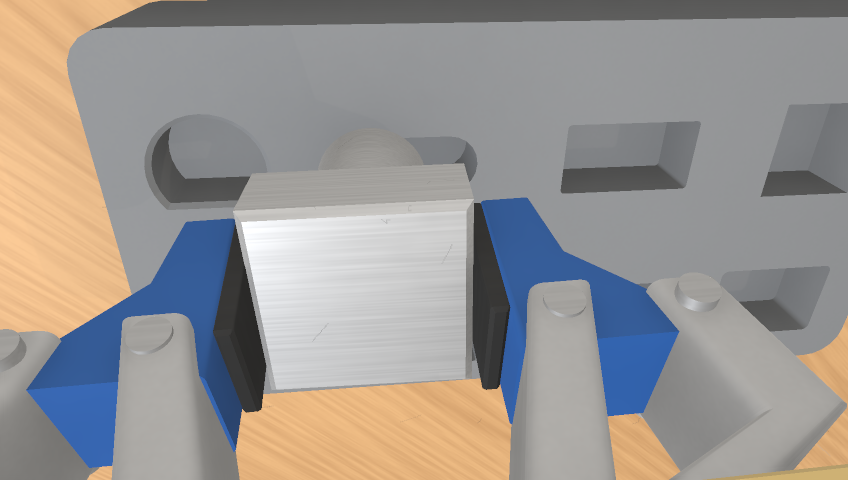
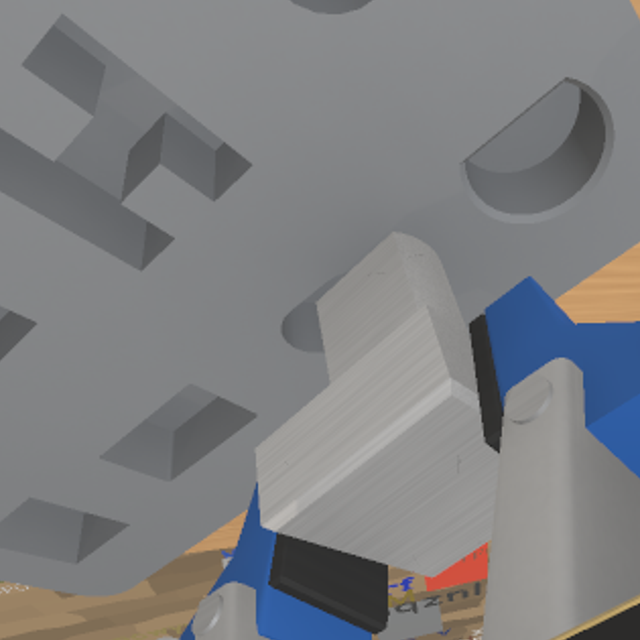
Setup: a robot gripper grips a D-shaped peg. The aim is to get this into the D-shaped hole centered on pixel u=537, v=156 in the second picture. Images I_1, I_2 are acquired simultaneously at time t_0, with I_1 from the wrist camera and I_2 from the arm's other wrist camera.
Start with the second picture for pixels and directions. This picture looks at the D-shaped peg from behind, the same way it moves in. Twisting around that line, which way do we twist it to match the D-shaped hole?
Clockwise.

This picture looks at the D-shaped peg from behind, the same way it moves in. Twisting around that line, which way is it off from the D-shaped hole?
Counterclockwise.

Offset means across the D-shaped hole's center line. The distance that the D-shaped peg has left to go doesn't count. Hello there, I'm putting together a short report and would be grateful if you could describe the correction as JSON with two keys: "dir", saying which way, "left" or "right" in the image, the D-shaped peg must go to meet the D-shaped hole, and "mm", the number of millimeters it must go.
{"dir": "right", "mm": 28.1}

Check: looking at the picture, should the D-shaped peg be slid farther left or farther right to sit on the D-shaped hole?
Farther right

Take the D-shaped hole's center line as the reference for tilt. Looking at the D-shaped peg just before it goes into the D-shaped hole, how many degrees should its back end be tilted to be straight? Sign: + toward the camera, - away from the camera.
-2°

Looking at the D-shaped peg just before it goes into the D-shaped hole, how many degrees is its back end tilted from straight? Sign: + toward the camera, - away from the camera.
+2°

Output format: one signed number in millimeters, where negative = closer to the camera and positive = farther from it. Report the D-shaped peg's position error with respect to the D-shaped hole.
10.6

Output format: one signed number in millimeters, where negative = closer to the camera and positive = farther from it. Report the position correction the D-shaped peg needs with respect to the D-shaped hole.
-10.6

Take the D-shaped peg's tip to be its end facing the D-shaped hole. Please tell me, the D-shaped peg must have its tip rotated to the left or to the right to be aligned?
To the right.
